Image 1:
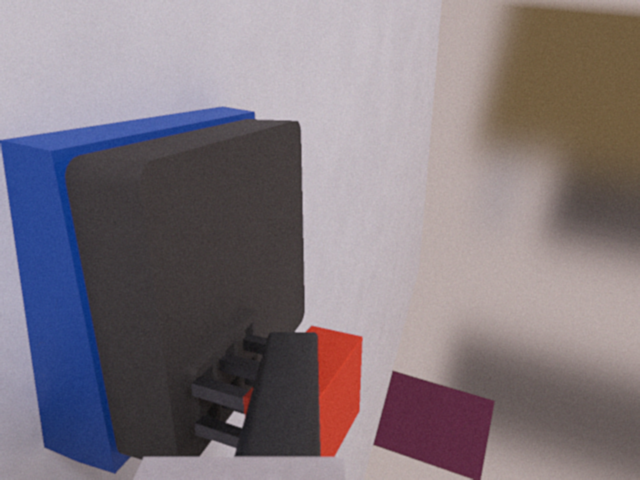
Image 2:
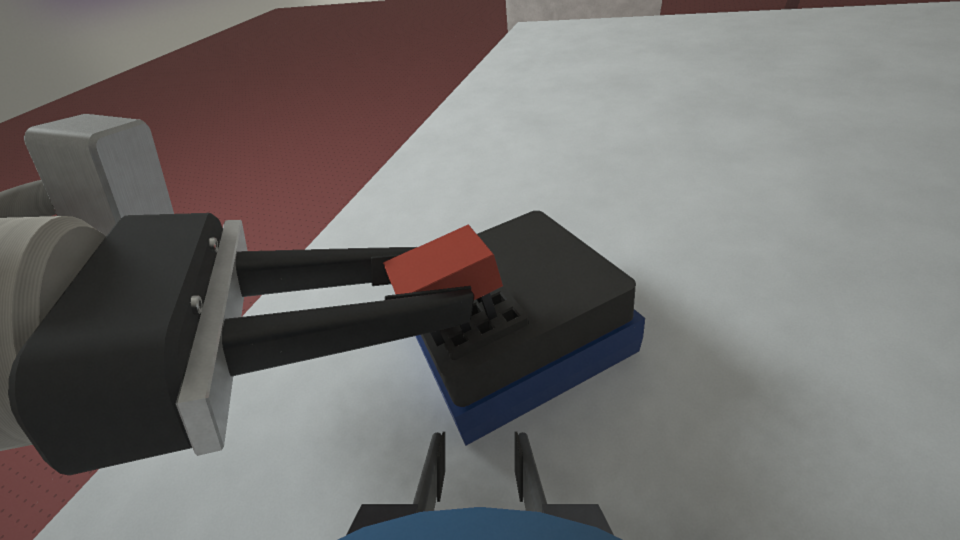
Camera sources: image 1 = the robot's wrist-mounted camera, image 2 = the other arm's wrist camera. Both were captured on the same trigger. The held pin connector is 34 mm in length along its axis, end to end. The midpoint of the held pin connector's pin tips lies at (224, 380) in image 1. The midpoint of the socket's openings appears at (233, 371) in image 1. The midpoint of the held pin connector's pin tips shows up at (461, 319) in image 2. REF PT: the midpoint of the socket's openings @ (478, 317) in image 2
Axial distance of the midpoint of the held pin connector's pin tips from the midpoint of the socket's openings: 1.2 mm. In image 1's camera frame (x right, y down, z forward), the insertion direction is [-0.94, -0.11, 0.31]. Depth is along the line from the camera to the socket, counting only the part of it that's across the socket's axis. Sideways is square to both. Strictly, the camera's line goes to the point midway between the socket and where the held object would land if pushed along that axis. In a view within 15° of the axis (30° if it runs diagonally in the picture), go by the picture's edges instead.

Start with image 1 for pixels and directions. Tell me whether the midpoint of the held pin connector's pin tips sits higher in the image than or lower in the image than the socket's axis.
Lower
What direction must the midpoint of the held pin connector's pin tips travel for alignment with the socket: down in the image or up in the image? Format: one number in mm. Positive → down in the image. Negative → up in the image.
-3
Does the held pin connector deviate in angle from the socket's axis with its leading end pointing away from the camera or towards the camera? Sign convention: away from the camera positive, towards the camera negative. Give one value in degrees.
3
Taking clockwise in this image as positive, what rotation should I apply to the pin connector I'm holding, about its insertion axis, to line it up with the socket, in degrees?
-2°
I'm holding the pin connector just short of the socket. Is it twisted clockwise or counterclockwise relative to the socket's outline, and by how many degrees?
Clockwise, 2 degrees.
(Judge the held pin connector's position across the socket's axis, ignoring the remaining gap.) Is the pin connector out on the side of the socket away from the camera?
No
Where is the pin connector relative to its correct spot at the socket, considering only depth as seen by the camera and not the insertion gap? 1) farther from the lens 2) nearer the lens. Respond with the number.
2
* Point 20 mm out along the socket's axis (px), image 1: (296, 385)
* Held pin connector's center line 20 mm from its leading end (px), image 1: (287, 398)
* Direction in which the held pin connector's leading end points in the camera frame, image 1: [-0.92, -0.13, 0.38]
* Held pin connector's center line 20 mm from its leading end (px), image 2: (447, 286)
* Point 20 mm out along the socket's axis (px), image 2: (469, 282)
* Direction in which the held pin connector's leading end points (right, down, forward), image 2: [0.24, 0.74, 0.63]
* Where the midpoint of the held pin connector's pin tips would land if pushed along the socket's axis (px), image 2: (461, 321)
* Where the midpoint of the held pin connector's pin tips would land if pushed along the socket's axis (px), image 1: (220, 379)
